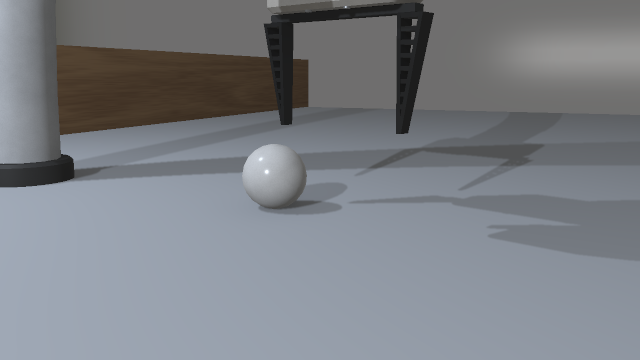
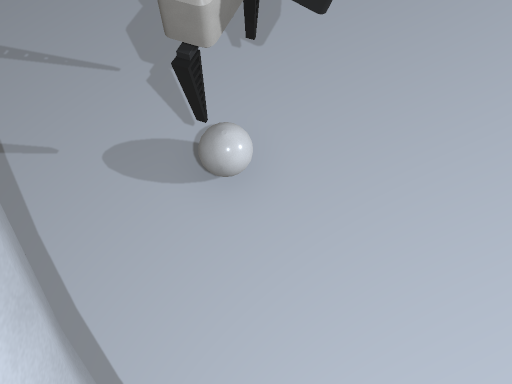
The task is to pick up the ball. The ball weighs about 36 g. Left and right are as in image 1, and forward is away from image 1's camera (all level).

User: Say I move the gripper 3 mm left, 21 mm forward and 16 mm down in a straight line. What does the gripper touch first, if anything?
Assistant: Nothing
